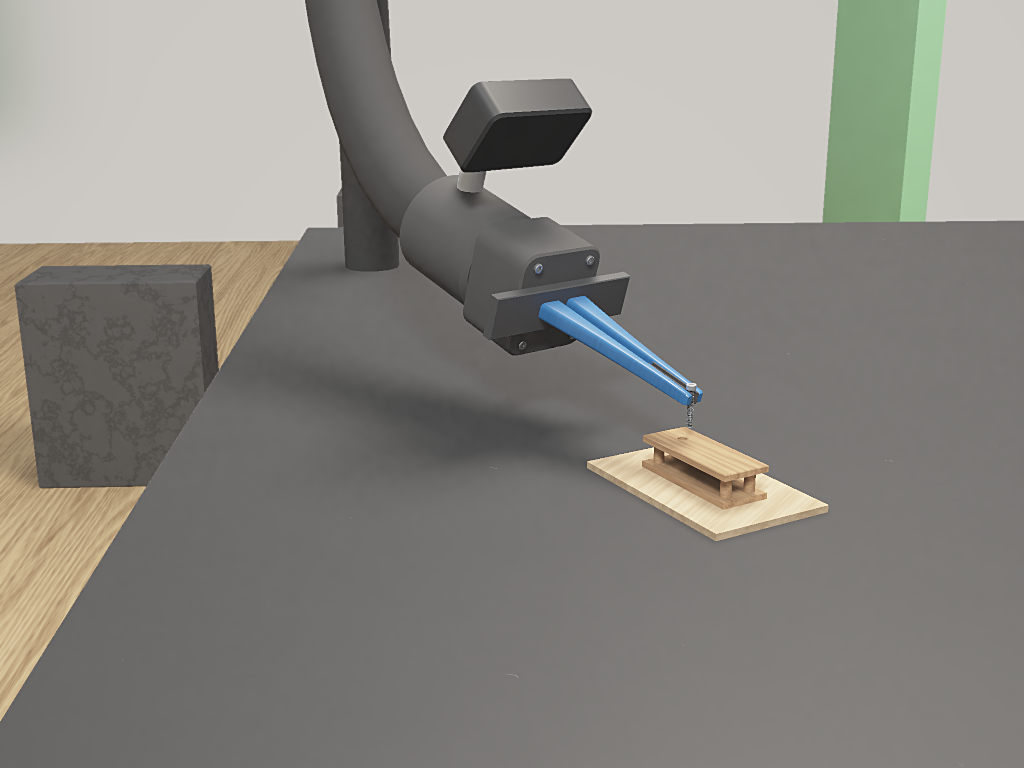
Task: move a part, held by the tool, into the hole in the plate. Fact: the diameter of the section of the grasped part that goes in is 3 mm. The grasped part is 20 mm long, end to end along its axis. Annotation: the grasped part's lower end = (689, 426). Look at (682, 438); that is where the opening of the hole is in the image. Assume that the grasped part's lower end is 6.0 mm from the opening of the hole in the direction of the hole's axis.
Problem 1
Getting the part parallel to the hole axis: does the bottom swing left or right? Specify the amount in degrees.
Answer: Right, 0.2°
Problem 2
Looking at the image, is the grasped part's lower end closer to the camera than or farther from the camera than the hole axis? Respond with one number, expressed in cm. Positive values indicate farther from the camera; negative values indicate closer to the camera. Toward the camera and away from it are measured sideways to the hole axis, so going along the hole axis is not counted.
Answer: -0.10
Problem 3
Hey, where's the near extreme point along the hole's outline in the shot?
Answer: (682, 439)
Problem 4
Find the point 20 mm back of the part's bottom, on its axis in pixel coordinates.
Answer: (691, 384)
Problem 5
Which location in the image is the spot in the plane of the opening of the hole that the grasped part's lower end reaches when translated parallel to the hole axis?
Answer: (688, 439)
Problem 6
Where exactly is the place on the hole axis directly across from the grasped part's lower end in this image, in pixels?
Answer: (683, 425)
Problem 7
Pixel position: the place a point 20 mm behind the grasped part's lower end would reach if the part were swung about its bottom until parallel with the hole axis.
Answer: (691, 384)
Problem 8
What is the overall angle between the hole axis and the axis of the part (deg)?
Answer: 0.7°
